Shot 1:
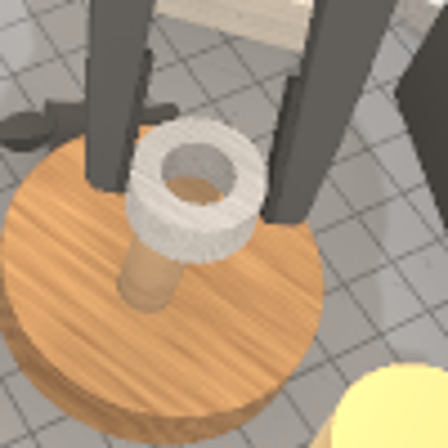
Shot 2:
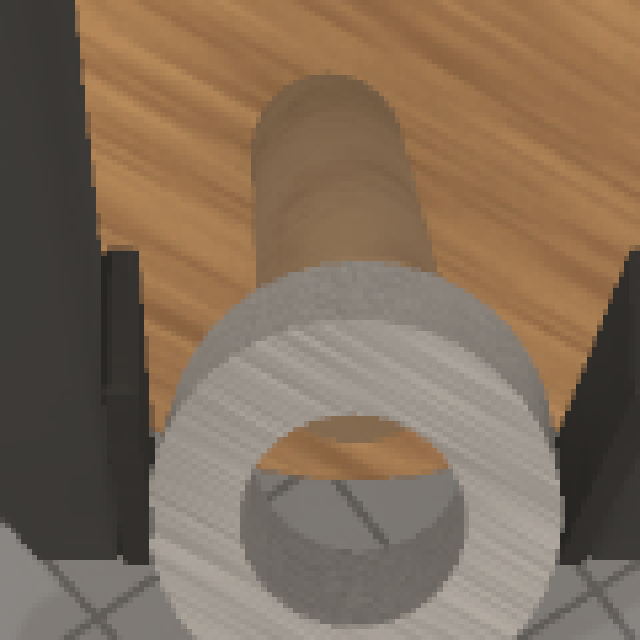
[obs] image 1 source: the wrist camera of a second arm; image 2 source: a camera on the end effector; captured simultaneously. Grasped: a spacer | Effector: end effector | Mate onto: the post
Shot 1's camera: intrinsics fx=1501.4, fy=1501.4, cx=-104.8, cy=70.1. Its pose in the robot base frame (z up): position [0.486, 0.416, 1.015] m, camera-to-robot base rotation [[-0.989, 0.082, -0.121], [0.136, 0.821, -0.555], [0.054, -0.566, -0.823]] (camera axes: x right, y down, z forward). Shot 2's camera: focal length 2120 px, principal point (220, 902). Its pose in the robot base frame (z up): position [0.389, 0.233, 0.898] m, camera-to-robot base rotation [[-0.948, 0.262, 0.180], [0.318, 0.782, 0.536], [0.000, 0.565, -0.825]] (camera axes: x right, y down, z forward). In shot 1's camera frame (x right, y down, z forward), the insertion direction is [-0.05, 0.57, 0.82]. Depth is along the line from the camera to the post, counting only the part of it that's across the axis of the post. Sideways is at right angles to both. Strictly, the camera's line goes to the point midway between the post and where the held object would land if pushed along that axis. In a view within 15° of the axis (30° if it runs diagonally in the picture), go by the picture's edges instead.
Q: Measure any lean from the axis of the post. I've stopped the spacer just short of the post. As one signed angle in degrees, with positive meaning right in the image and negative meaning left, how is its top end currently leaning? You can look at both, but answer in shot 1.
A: -5°

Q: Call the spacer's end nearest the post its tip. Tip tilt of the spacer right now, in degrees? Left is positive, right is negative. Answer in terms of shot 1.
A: -5°

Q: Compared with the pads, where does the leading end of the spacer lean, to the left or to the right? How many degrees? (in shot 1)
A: 5° right

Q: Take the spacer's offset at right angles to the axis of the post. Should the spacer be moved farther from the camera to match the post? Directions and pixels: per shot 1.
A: Yes

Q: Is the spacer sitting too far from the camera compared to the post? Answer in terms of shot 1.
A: No
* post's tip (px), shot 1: (190, 181)
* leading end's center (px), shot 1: (190, 206)
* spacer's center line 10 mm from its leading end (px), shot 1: (197, 178)
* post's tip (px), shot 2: (356, 350)
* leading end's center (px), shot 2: (358, 452)
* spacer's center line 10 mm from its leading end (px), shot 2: (353, 513)
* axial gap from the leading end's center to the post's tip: 1.2 mm
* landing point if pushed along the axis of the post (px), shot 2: (357, 445)
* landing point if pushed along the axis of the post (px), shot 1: (189, 209)
